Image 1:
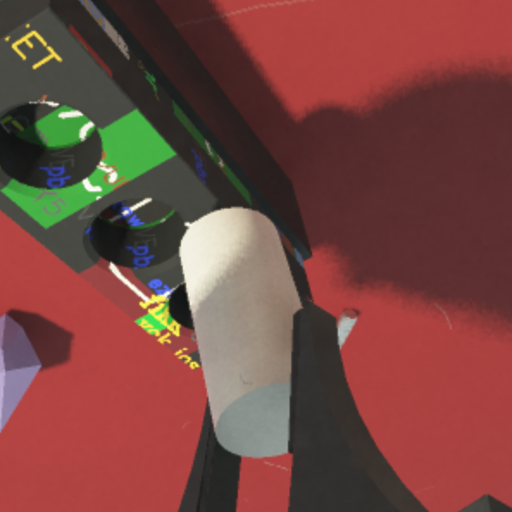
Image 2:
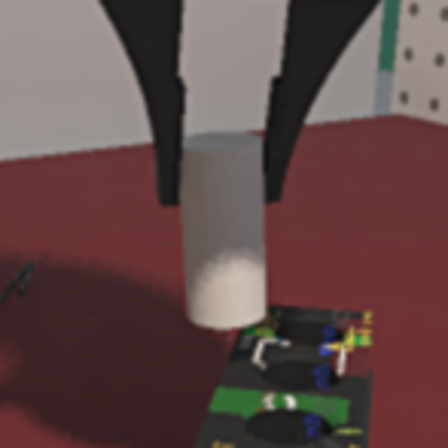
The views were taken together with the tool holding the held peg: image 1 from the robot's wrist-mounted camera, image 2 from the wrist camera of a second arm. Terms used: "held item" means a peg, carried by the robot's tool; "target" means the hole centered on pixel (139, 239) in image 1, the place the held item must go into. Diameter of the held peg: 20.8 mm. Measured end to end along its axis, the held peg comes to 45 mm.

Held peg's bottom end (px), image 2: (226, 312)

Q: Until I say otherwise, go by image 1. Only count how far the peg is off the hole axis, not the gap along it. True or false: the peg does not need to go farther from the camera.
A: False
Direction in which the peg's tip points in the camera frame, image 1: [-0.22, -0.69, 0.69]
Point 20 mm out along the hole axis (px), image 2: (305, 301)
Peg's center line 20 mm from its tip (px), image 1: (247, 315)
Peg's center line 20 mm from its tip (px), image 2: (223, 240)

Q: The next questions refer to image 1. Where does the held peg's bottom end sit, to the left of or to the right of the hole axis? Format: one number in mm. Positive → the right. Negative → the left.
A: 19.1

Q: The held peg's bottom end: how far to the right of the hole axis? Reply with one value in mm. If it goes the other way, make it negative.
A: 19.1

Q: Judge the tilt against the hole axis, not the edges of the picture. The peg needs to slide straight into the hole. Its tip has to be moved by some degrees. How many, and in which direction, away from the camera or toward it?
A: 3 degrees, toward the camera.

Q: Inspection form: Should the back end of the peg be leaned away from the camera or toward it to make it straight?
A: The back end should be leaned 3° away from the camera.
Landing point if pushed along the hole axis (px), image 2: (225, 362)
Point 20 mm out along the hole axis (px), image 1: (144, 305)

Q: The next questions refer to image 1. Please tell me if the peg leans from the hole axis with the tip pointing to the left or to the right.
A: Left
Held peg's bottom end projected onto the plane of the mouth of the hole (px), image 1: (221, 201)
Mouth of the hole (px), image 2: (300, 371)
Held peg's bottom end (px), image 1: (229, 247)
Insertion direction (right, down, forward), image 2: [-0.04, 0.88, 0.48]
